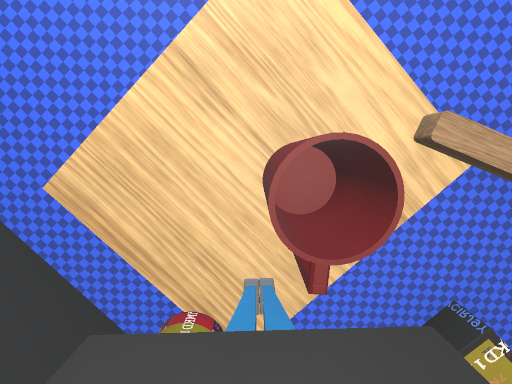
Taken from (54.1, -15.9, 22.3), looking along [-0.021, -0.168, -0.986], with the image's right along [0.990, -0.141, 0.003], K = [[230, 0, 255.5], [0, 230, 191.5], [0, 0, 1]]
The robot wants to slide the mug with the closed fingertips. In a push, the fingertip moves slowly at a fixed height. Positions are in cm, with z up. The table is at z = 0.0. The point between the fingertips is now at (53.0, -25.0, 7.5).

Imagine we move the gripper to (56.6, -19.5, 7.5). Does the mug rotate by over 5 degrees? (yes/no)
yes
